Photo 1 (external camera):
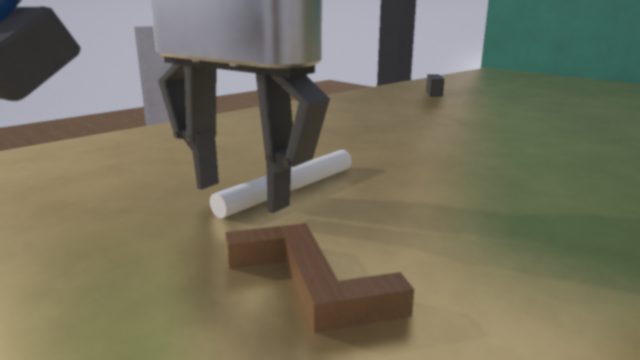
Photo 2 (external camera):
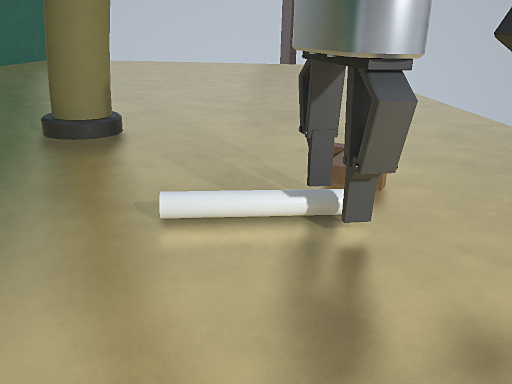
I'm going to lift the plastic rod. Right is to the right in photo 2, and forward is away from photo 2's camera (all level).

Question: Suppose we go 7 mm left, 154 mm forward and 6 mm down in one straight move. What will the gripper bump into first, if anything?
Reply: The plastic rod
